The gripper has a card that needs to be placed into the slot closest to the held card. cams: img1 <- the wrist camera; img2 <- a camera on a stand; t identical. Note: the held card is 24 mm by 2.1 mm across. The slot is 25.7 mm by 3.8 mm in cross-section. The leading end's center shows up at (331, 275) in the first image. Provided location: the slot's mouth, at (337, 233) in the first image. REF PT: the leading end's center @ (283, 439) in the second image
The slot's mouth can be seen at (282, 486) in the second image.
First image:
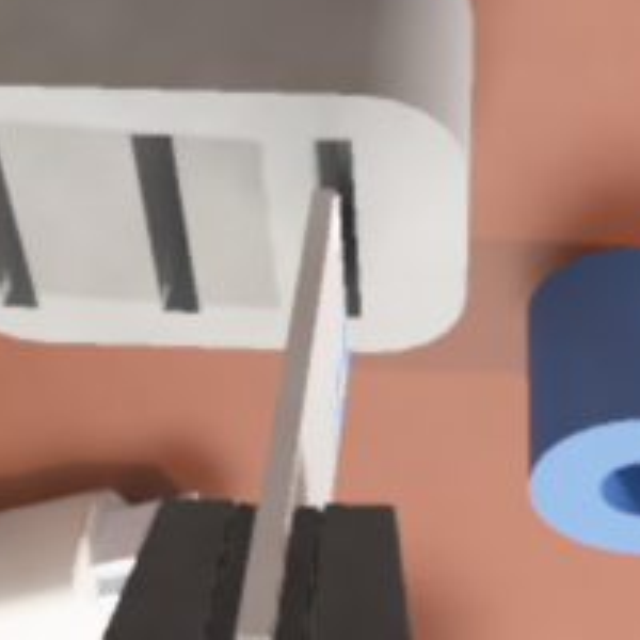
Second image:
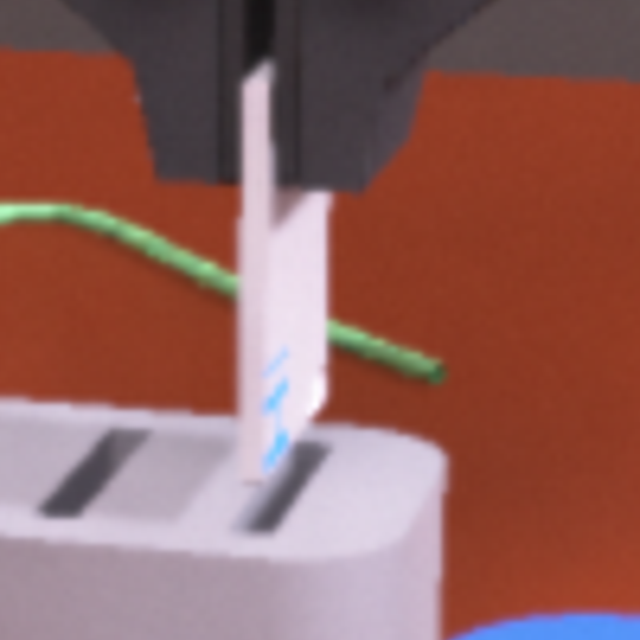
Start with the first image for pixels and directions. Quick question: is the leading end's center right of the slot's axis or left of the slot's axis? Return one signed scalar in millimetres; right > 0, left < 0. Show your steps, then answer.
Leading end at (331, 275), slot at (337, 233)
Gap along the axis ≈ 4.1 mm
Pushed straight in, it lands at (337, 234)
Its miss has a component of 0.2 px right
Scale that way ≈ 10.59 px/mm
Offset = 0.2 / 10.59 = 0.0 mm
Final answer: 0.0
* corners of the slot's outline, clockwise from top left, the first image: (309, 138), (352, 139), (362, 318), (324, 317)
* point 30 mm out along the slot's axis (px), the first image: (282, 614)
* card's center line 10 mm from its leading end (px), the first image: (315, 387)
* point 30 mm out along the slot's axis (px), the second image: (288, 129)
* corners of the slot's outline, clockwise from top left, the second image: (292, 441), (335, 444), (272, 536), (226, 532)
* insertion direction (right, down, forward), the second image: [-0.02, 0.92, 0.38]
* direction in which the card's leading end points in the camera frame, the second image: [-0.02, 0.92, 0.39]
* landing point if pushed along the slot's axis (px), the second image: (282, 487)

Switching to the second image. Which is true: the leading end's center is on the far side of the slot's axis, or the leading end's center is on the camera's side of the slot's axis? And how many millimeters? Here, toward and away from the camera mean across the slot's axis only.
camera's side, 0.2 mm

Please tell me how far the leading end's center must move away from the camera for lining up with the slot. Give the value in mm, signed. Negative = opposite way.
0.2
